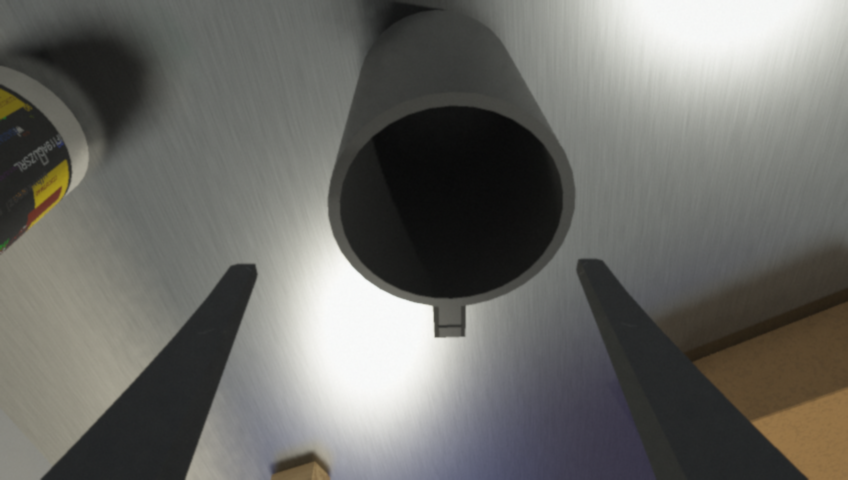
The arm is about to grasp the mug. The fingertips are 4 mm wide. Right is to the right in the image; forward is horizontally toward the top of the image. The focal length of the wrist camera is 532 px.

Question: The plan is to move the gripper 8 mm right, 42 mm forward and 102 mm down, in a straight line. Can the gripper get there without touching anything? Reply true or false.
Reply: false

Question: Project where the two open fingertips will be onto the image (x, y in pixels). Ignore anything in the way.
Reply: (327, 3) and (545, 1)
